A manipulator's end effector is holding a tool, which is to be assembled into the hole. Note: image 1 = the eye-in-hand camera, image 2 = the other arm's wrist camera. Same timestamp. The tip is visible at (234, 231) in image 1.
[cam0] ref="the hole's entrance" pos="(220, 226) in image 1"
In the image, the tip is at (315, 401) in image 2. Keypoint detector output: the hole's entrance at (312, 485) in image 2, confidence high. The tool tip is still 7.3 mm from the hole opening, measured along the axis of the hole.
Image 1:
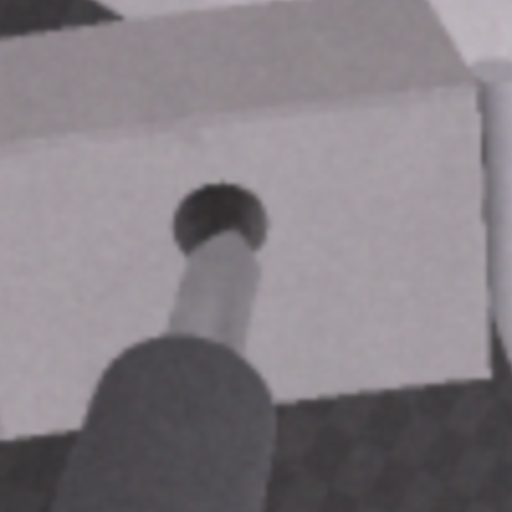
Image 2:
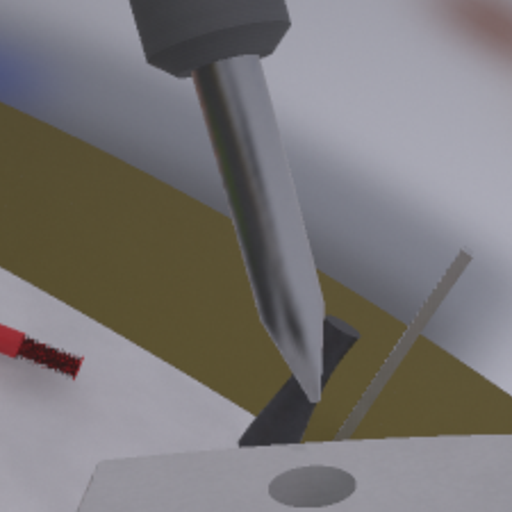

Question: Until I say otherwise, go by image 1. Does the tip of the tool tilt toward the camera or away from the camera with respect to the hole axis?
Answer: Away

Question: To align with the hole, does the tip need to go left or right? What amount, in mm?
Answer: 1.0 mm left

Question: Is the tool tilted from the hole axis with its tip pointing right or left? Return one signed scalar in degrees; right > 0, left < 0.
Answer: +10

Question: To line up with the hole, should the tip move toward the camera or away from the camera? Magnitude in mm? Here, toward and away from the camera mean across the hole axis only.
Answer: 2.8 mm away

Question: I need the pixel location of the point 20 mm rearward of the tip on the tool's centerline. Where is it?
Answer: (206, 332)

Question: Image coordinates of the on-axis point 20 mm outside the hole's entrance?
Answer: (243, 337)

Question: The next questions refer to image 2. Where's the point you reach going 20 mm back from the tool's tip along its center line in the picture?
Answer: (259, 190)

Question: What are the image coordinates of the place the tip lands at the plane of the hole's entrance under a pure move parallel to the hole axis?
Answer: (320, 471)

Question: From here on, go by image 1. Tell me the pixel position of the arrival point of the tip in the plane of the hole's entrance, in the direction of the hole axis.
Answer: (225, 194)
